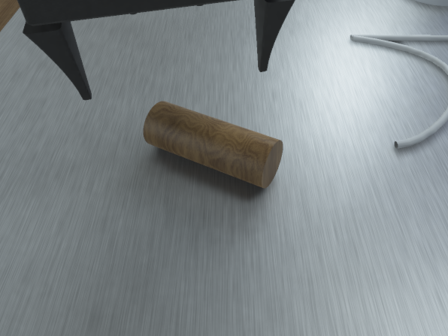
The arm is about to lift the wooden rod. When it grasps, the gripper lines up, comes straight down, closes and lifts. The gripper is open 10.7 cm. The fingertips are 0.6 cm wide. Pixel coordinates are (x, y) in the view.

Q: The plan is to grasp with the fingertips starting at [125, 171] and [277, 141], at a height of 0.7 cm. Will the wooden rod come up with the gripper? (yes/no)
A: no
